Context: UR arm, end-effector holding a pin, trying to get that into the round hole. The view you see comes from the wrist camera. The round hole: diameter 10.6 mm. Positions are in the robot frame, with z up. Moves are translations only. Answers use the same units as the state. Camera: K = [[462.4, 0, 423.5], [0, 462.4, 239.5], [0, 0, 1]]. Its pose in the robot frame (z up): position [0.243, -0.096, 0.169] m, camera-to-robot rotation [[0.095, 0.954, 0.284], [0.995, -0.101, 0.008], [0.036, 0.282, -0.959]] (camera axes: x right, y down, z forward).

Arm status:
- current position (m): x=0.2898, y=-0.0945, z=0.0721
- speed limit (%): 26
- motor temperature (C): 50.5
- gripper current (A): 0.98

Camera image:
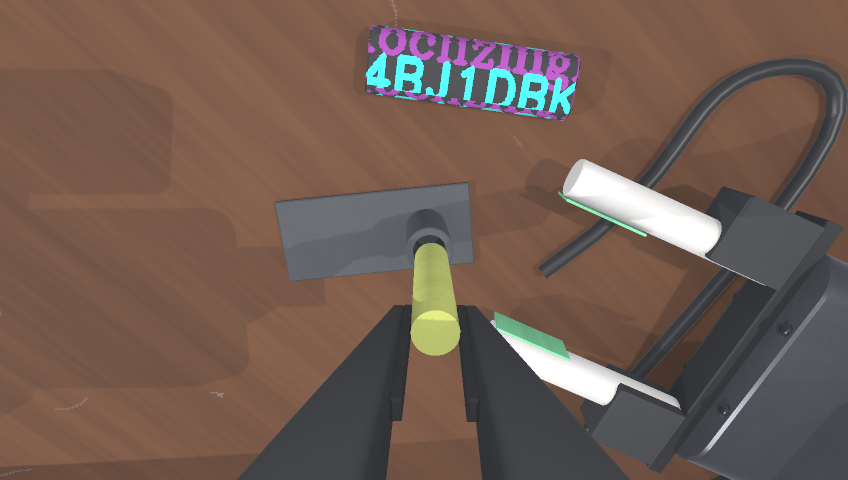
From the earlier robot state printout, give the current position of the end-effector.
x=0.2898, y=-0.0945, z=0.0721
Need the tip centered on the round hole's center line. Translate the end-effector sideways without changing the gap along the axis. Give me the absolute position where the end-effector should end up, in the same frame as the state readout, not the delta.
x=0.2898, y=-0.0946, z=0.0721
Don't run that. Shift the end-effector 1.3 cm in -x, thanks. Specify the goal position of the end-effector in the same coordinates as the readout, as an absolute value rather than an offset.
x=0.2768, y=-0.0945, z=0.0721
